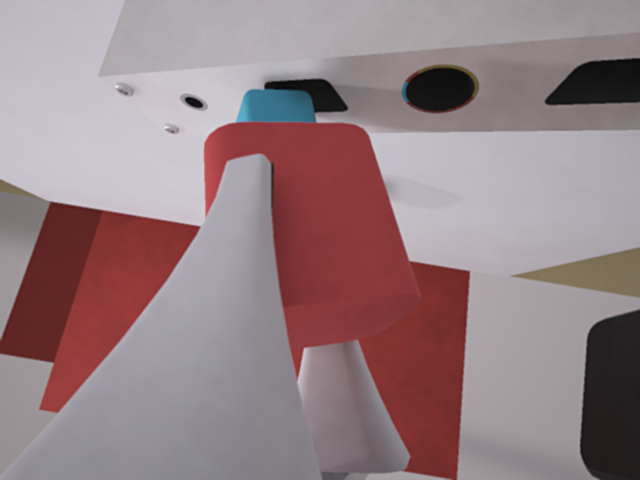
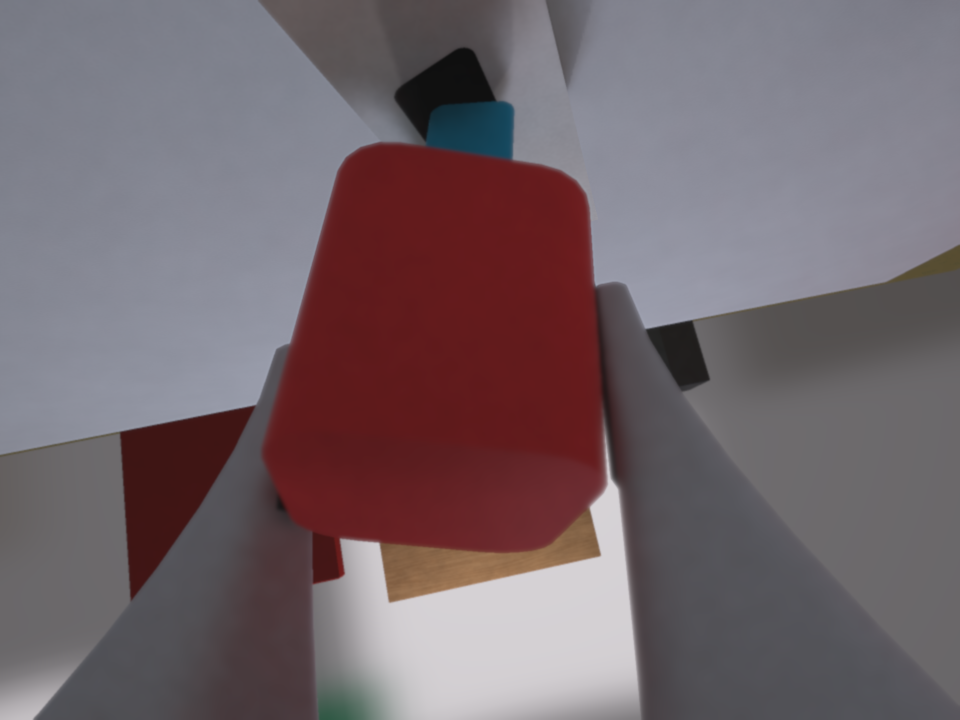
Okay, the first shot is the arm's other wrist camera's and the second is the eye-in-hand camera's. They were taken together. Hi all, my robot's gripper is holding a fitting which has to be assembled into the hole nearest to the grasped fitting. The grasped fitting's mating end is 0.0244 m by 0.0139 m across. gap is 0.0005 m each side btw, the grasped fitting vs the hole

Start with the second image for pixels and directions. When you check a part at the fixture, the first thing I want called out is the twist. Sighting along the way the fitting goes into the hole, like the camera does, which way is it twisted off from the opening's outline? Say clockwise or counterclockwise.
clockwise

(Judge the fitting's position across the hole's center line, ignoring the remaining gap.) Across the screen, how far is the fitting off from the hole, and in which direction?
1 mm to the right

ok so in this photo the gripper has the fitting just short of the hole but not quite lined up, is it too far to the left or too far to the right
too far to the right

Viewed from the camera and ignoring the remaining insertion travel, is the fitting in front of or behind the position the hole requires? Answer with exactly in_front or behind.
behind

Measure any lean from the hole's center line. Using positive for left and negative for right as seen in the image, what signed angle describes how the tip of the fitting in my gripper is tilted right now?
-12°

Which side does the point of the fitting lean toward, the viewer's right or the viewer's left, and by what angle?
The viewer's right, 12°

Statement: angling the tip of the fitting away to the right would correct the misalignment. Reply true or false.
false

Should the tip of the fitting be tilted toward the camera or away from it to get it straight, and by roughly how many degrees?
Toward the camera, 21°

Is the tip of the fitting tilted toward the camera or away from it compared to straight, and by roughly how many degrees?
Away from the camera, 21°
